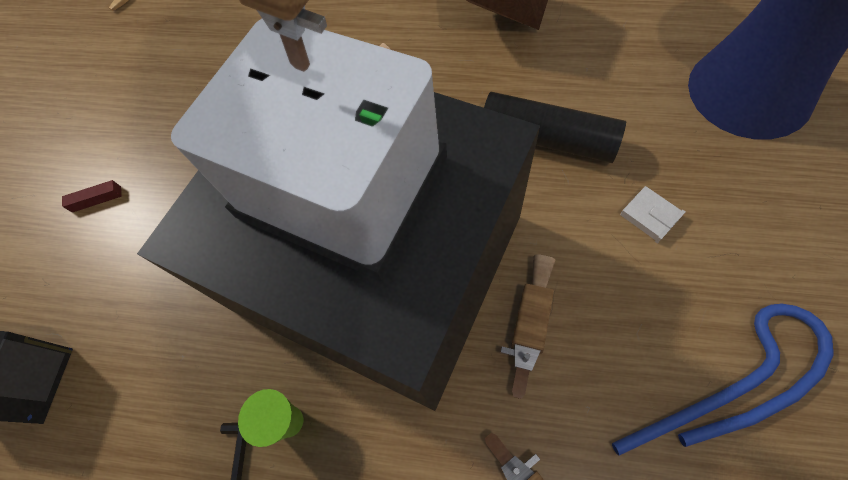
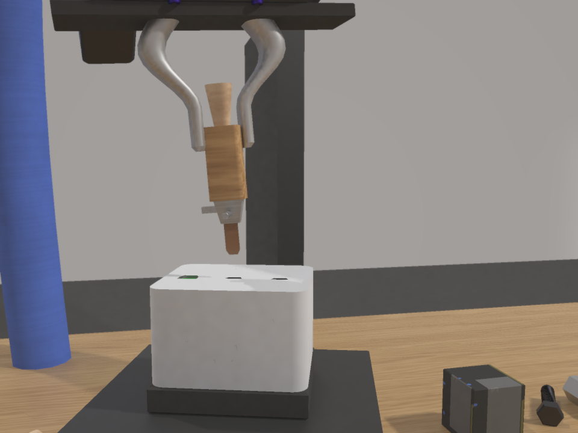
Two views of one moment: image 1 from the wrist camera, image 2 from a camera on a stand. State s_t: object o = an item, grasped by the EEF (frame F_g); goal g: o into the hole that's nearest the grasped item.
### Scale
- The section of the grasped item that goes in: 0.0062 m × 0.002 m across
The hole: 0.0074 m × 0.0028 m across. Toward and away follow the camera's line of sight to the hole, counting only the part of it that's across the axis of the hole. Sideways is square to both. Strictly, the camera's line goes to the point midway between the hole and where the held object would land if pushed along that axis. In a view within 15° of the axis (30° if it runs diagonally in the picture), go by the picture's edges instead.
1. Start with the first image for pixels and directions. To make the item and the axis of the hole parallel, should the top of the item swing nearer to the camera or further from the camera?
further
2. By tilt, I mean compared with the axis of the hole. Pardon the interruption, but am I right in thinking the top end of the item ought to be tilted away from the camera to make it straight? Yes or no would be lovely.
Yes
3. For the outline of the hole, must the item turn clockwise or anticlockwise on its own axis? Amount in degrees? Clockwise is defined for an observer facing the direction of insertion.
0 deg
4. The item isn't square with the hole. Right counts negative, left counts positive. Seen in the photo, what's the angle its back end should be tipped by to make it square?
4°
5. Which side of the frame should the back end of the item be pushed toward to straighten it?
Left
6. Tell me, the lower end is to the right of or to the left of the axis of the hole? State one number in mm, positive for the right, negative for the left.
-0.1
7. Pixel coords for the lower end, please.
(300, 68)
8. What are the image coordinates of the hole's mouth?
(311, 93)
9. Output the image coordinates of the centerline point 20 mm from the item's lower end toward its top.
(281, 11)
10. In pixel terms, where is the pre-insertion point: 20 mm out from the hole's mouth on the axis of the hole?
(289, 43)
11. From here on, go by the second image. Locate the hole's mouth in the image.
(233, 277)
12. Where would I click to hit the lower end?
(233, 254)
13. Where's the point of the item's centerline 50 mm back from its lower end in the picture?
(223, 140)
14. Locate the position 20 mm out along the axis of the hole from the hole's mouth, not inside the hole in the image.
(233, 233)
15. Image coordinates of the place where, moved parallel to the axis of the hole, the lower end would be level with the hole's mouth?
(234, 277)
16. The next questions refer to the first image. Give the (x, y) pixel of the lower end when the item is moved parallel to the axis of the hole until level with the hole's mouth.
(311, 93)
